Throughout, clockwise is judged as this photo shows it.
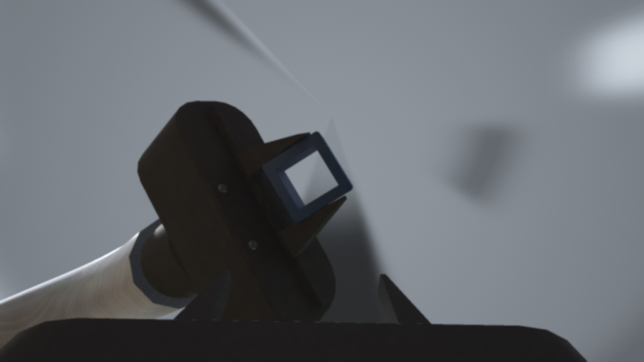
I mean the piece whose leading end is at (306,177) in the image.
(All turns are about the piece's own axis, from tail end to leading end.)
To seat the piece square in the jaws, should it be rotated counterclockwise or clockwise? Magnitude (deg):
Clockwise, 2 degrees
